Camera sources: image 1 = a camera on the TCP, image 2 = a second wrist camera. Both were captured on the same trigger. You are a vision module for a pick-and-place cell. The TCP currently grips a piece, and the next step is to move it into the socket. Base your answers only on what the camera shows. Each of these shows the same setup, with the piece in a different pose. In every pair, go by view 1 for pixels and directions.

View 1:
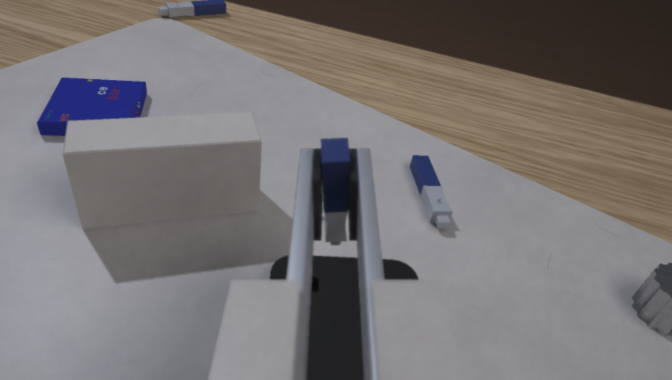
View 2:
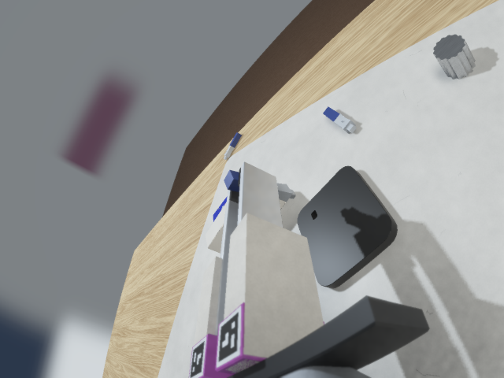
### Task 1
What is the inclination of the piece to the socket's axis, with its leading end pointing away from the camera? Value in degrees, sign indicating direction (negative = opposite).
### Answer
15
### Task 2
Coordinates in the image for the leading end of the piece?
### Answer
(335, 237)
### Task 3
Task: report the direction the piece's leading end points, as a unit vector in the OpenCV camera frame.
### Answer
[0.00, 0.58, 0.82]

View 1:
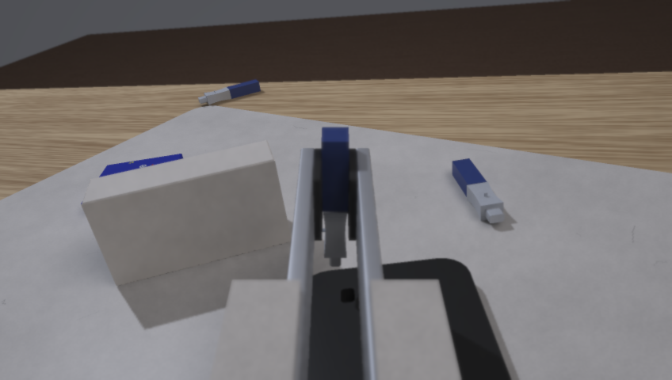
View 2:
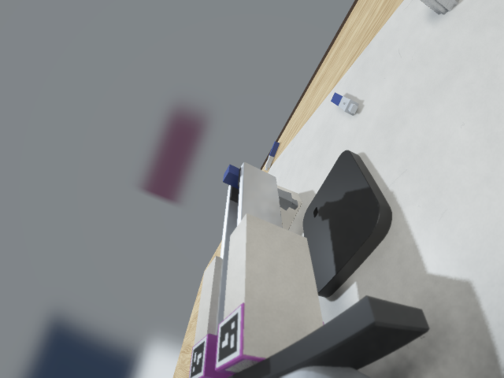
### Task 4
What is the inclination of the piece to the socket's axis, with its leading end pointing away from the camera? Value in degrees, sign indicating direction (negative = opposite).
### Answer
6
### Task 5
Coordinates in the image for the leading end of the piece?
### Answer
(335, 260)
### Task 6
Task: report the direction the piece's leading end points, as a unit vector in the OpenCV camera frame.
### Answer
[0.00, 0.82, 0.57]
